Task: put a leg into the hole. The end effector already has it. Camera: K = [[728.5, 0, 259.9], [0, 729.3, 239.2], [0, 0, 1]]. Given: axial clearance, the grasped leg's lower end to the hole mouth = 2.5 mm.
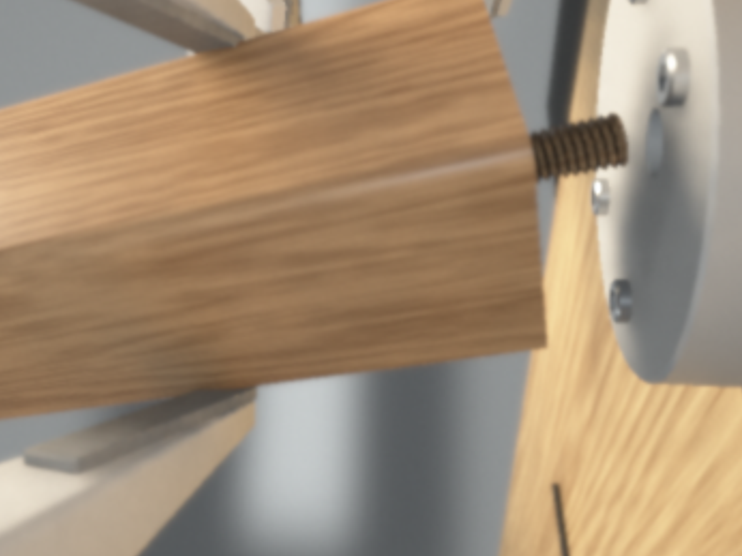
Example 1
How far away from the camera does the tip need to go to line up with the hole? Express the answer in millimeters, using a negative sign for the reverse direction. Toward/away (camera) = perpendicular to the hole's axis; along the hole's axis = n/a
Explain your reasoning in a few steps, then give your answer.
Tip at [620, 139], hole at [653, 142]
Gap along the axis ≈ 2.5 mm
Pushed straight in, it lands at [647, 138]
Its miss has a component of 6.7 px away from the camera
Scale that way ≈ 2.45 px/mm
Offset = 6.7 / 2.45 = 2.7 mm
Answer: -2.7
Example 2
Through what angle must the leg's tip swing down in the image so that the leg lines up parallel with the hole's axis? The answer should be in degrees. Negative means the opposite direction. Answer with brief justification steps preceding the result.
Tip at [620, 139]
50 mm back along its center line: [180, 230]
If it were straight, that would be at [175, 155]
The difference has a component of 74.0 px down in the image
At about 8.18 px/mm, that's 74.0 / 8.18 = 9.0 mm
Its back end leans asin(9.0 / 50) = 10° that way, so its tip points up in the image
Answer: 10
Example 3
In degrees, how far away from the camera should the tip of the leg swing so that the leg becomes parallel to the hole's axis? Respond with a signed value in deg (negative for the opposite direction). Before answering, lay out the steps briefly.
If it were straight, the leg would be seen about 79° from end-on
It's seen about 78° from end-on
Its back end leans 79 - 78 = 1° towards the camera, so its tip points away from the camera
Answer: -1
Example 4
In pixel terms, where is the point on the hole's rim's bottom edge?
[652, 175]
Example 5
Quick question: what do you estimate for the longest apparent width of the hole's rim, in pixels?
66 px
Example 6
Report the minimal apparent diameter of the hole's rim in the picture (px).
17 px
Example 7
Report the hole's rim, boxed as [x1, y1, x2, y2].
[645, 109, 662, 175]
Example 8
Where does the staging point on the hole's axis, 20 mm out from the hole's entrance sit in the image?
[447, 149]
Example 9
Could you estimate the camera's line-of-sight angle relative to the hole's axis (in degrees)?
77°
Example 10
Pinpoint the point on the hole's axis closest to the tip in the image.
[626, 143]
